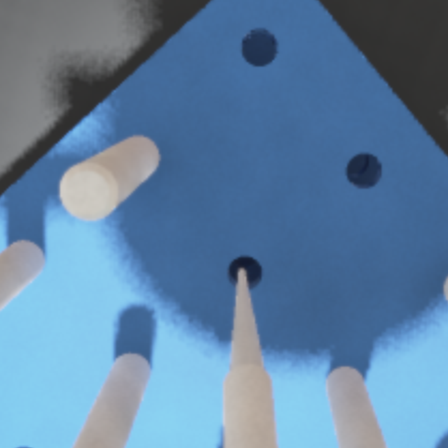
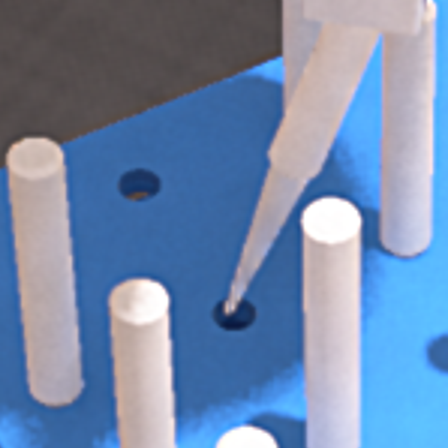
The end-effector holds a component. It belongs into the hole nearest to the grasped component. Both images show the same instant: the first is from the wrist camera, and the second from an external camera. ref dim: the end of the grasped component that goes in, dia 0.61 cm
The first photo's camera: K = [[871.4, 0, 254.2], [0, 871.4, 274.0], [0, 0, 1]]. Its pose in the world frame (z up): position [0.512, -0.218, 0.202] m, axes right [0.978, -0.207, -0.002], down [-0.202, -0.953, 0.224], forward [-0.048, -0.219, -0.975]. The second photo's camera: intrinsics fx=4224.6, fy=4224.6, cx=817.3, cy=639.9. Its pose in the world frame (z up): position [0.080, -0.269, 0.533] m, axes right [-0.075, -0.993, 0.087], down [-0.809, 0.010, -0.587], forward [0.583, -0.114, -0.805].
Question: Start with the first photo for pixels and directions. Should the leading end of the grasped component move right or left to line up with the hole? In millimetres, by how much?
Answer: right, 0.6 mm

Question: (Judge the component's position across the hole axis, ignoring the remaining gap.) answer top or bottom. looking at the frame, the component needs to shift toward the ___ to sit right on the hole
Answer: bottom

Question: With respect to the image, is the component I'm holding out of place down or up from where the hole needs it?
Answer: up

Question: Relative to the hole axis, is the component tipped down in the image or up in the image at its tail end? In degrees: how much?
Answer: down, 17°

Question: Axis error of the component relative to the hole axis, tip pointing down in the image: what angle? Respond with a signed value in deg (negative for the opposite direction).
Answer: -17

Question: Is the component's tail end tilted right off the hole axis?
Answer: yes

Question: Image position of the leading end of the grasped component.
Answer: (241, 271)

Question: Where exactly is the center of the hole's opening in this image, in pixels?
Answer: (245, 273)

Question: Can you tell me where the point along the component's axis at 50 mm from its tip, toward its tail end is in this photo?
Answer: (250, 442)

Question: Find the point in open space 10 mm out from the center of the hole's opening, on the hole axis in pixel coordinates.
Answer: (244, 285)

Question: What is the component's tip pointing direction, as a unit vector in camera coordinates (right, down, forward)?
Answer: [-0.04, -0.49, 0.87]

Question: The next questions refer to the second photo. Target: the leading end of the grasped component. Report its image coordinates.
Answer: (228, 310)

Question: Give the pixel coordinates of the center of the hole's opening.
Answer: (234, 313)

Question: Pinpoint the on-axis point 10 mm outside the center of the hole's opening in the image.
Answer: (232, 270)

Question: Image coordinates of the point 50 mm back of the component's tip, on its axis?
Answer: (322, 98)

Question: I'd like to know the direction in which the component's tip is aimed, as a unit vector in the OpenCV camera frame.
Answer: [-0.37, 0.55, 0.75]

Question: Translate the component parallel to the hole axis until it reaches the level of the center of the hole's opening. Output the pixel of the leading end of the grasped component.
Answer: (228, 316)

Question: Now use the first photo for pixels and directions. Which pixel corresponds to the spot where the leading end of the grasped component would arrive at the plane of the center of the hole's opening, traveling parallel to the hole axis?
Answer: (241, 269)

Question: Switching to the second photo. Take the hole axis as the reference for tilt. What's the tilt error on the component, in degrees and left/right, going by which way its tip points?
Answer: 17° left

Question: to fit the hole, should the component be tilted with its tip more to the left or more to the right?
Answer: right
